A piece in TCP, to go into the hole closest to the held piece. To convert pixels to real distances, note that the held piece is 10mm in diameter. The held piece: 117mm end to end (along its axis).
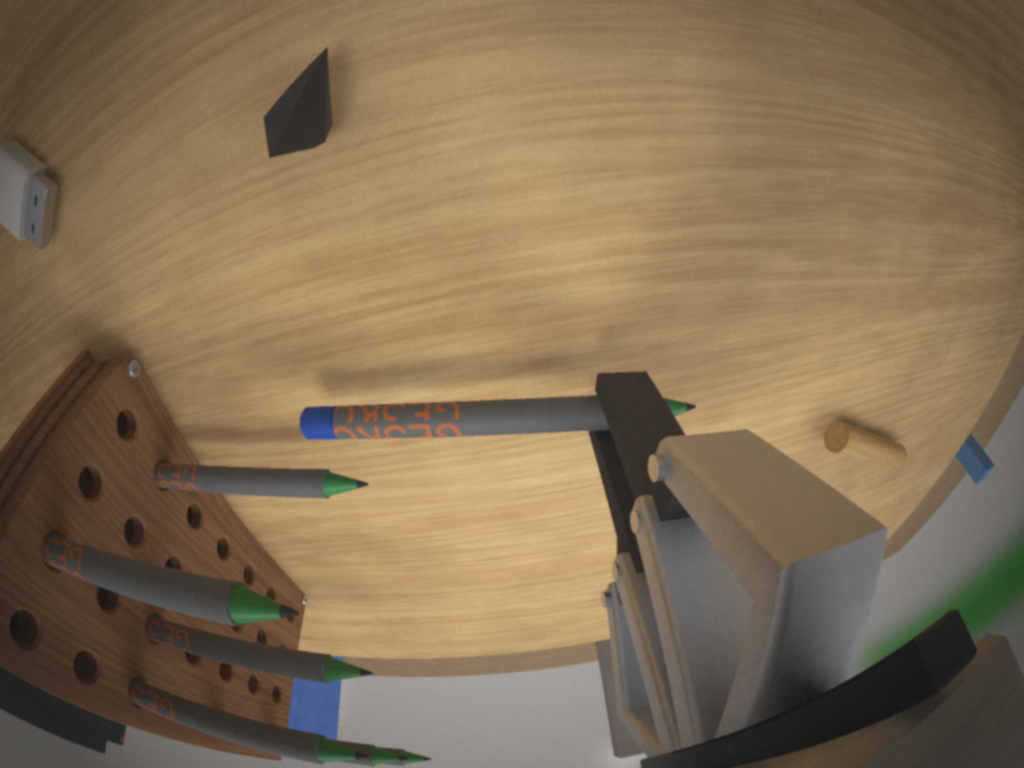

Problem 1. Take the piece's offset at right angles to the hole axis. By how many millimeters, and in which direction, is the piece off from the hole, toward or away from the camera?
8 mm away from the camera
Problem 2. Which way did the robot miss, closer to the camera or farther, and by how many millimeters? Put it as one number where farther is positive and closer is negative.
+8 mm
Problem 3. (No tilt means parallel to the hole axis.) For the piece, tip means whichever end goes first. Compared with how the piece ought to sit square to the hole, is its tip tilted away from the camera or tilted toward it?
Away from the camera
